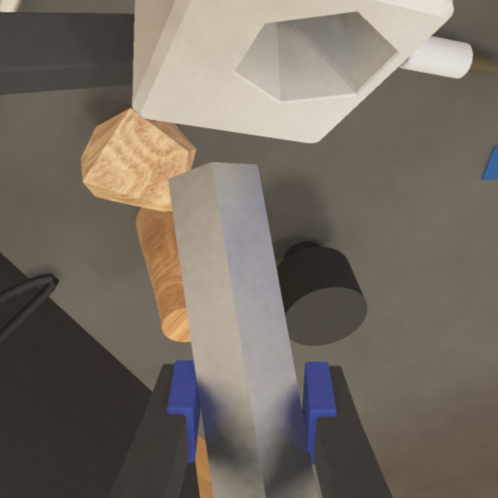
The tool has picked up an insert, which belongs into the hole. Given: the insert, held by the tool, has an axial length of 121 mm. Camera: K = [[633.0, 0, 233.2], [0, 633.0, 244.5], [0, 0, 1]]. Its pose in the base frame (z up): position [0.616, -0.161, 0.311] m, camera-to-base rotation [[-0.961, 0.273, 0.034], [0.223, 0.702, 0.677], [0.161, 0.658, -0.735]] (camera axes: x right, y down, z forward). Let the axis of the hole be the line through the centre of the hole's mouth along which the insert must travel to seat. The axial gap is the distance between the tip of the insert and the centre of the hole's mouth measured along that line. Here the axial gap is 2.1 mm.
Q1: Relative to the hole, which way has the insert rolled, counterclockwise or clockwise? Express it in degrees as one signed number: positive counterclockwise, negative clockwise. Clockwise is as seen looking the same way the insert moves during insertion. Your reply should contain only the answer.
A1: 22
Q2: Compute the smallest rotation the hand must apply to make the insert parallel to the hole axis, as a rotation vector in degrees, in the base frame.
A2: [4, 6, -4]
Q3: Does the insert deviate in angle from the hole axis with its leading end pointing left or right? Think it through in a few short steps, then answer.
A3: Leading end at (214, 180)
50 mm back along its center line: (245, 373)
If it were straight, that would be at (217, 375)
The difference has a component of 27.1 px right
At about 4.18 px/mm, that's 27.1 / 4.18 = 6.5 mm
Its tail end leans asin(6.5 / 50) = 7° that way, so its leading end points left
=> Left
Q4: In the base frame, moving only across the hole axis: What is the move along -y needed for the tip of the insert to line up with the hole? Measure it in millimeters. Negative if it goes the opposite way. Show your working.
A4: Move right ≈ 22.9 mm, along [-0.97, 0.17, 0.17]
Move to the far side ≈ -48.0 mm, along [0.06, 0.87, -0.49]
y: 22.9 × 0.17 + -48.0 × 0.87 = -37.9 mm
=> 37.9
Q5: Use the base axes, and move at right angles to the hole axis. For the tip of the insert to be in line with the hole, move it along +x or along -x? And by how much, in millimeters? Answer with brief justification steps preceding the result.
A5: Move right ≈ 22.9 mm, along [-0.97, 0.17, 0.17]
Move to the far side ≈ -48.0 mm, along [0.06, 0.87, -0.49]
x: 22.9 × -0.97 + -48.0 × 0.06 = -25.1 mm
=> 25.1 mm -x
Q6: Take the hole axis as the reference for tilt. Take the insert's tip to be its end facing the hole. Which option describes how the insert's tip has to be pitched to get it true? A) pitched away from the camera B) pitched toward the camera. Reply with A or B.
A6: A
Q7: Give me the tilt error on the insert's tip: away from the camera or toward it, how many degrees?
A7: Toward the camera, 4°
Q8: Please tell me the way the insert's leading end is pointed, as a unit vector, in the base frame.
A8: [-0.10, -0.55, -0.83]
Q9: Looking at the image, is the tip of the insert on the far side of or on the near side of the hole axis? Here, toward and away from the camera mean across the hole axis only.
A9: Far side
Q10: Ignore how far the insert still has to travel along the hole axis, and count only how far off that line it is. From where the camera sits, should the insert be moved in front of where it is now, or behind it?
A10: in front
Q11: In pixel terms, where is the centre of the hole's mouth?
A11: (314, 63)
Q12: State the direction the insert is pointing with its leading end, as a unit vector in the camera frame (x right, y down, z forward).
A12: [-0.16, -0.96, 0.24]
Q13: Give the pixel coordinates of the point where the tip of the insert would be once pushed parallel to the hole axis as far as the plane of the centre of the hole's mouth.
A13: (213, 173)
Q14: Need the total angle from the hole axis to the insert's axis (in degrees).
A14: 8
